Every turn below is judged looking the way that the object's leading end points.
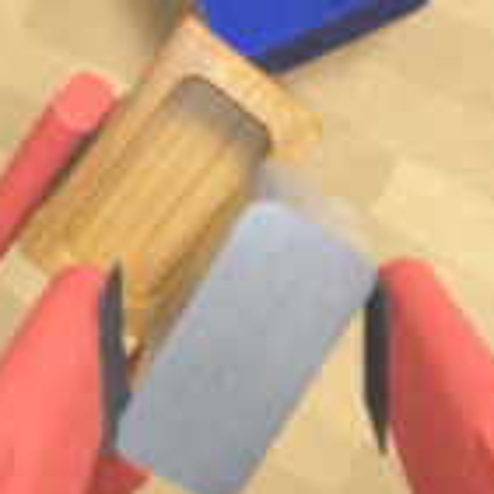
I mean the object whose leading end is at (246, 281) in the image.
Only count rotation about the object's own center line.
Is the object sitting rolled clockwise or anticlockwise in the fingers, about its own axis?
Clockwise
